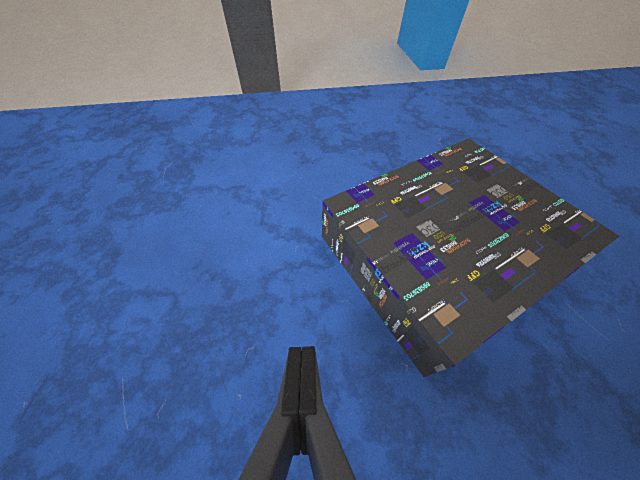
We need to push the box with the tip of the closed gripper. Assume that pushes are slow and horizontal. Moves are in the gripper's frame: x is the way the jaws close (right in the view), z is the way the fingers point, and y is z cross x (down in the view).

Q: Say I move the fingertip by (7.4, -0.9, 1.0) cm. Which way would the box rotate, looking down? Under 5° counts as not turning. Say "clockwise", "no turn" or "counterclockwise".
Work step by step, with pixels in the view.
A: The push goes from (302, 363) to (467, 324).
In the view, it goes mostly right.
The center of mass is at (450, 236). Projected to the push's height, it's at (459, 223).
The push's line passes below the center of mass.
Pushing right, below the center of mass, turns it counterclockwise.
Answer: counterclockwise
